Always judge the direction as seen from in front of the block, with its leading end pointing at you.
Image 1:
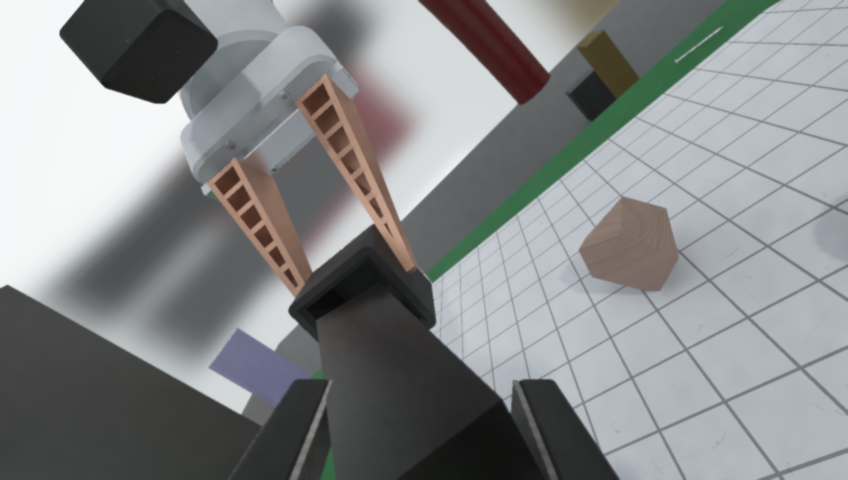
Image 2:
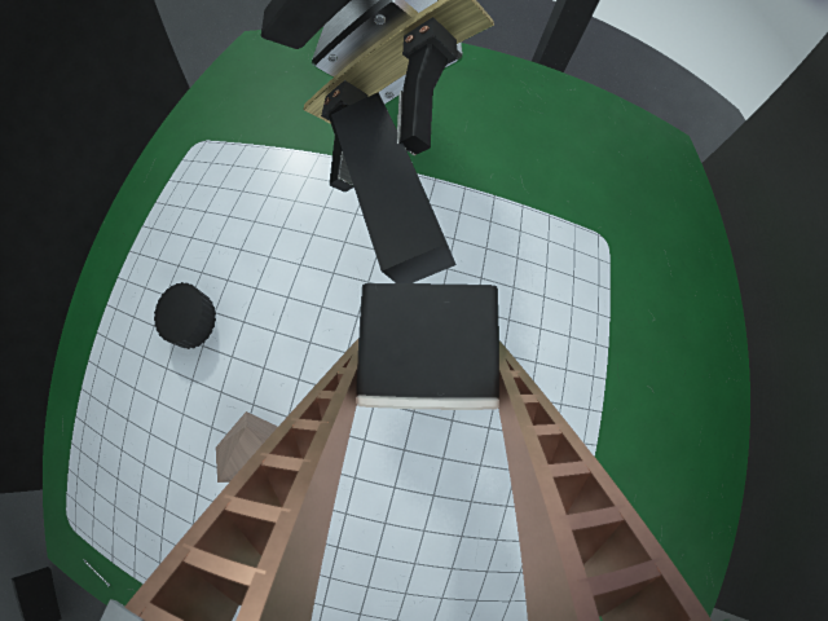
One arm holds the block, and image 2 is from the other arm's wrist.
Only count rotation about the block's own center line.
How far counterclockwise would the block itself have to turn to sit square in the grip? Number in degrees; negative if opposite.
28.6
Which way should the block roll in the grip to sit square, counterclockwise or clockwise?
Counterclockwise
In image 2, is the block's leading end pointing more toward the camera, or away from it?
Toward
